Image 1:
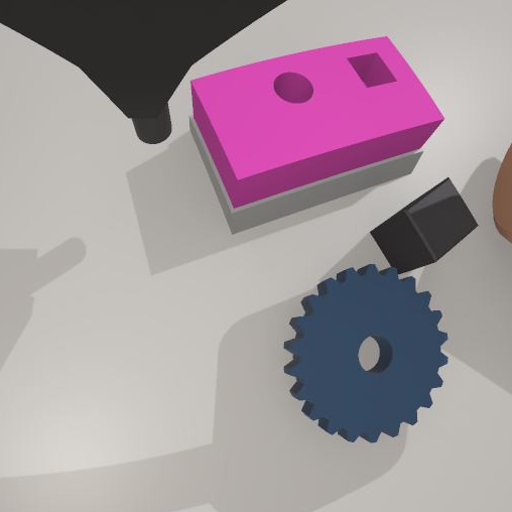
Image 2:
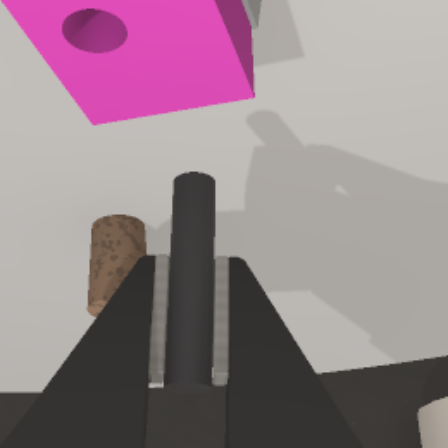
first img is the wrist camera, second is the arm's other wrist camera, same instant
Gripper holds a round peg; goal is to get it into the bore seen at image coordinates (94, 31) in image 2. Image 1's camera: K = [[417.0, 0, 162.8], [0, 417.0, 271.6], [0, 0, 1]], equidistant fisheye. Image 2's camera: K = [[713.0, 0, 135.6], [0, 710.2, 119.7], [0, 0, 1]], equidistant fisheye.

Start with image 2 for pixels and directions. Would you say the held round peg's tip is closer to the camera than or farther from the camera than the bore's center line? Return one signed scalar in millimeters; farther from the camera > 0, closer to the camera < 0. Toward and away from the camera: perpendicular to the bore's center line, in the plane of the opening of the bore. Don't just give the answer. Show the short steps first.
Image 2: tip at (194,182), bore at (94,31)
Image 1: tip at (153,128), bore at (293,87)
Let g be the gap along the axis, d the offset away from image 2's camera, and s the offset to the right in image 2
s ≈ 18.5 mm
In image 2 it looks 25.1 mm out along the axis: 0.75 g + 0.66 d - 0.07 s = 25.1
In image 1 it looks -26.4 mm across the axis (right is positive): -0.96 d + 0.26 s = -26.4
Solving: g = 6.6 mm, d = 32.5 mm
Final answer: 32.5

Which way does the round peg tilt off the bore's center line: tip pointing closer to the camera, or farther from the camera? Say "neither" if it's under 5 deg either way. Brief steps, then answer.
Tip at (194,182)
30 mm back along its center line: (189,337)
If it were straight, that would be at (189,337)
The difference has a component of 0.0 px farther from the camera
At about 1.85 px/mm, that's 0.0 / 1.85 = 0.0 mm
Its back end leans asin(0.0 / 30) = 0° that way
Final answer: neither
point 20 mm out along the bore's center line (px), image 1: (307,31)
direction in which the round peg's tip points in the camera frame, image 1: [0.11, 0.23, 0.97]
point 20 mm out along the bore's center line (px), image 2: (79,139)
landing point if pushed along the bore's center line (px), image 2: (195,152)
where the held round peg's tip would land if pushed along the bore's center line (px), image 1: (157,144)
